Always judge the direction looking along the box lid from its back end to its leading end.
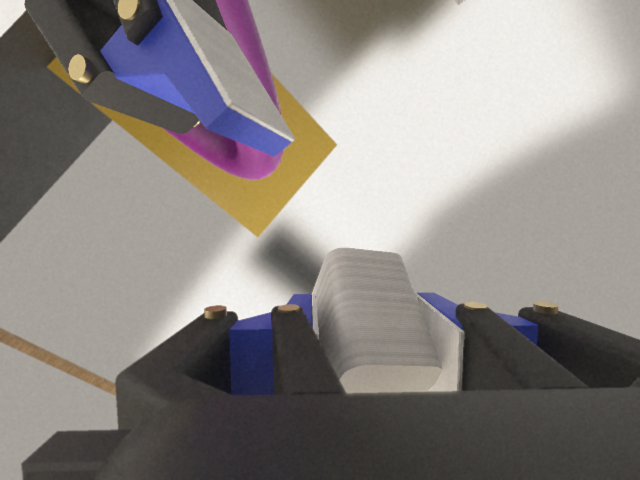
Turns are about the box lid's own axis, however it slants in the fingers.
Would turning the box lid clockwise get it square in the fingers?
No

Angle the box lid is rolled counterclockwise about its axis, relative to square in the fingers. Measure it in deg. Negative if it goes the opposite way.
-13
